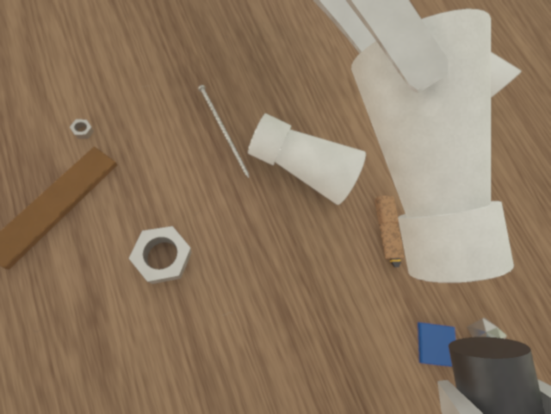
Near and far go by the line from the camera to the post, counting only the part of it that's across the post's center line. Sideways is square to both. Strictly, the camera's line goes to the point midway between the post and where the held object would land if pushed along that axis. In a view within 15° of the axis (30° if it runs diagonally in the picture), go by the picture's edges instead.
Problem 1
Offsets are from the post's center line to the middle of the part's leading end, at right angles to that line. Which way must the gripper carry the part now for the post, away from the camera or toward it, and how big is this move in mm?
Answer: Away from the camera, 2.5 mm.
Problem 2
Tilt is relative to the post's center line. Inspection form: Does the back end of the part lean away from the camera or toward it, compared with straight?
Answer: The back end leans 9° toward the camera.
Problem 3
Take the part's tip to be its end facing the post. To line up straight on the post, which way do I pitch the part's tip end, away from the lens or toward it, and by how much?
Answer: Toward the lens, 9°
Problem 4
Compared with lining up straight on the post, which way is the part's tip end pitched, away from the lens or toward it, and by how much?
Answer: Away from the lens, 9°
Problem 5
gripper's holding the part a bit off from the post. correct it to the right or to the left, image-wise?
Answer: to the right
